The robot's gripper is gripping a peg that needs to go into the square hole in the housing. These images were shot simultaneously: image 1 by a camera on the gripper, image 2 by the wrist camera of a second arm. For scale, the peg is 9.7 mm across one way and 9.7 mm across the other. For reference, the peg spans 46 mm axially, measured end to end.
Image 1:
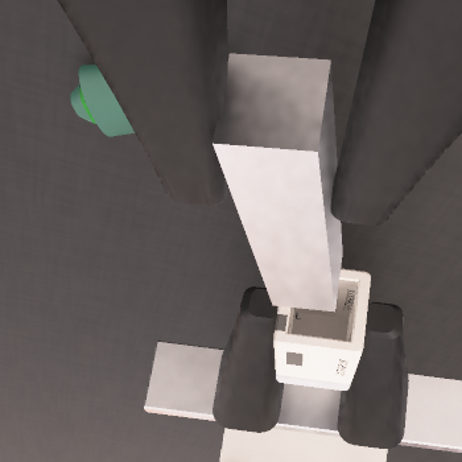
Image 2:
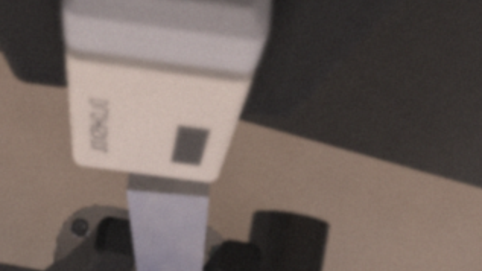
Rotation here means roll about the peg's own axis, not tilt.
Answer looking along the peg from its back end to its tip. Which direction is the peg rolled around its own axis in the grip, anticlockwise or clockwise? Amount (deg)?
clockwise, 2.5 degrees
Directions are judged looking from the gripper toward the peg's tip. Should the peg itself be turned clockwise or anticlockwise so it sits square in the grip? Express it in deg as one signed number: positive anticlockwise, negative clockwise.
+2.5
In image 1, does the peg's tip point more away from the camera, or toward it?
away
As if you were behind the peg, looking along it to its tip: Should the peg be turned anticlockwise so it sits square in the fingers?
yes
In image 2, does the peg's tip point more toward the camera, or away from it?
toward
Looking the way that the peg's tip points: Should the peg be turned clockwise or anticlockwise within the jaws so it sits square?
anticlockwise
